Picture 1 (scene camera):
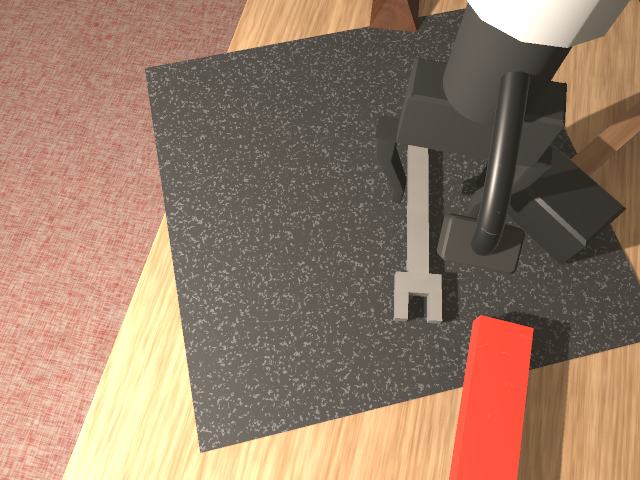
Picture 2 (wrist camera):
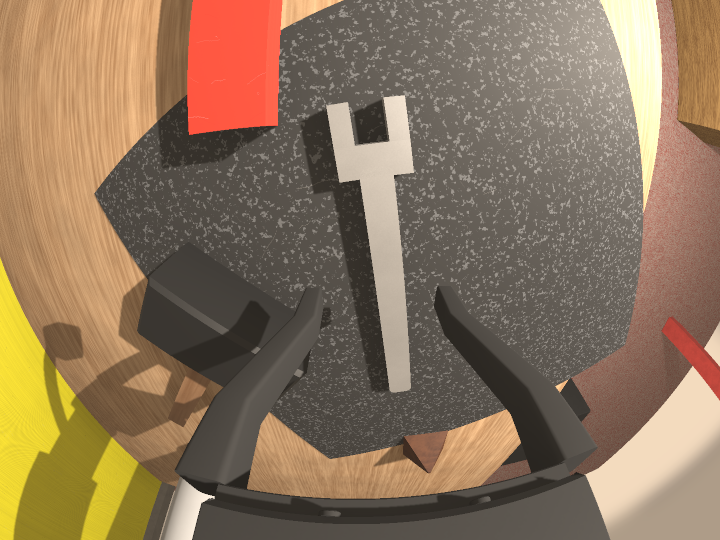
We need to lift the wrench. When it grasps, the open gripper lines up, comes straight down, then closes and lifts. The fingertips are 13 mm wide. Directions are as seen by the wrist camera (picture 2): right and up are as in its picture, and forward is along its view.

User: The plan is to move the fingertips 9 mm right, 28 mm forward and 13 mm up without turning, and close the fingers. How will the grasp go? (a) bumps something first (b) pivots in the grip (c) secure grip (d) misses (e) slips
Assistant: d
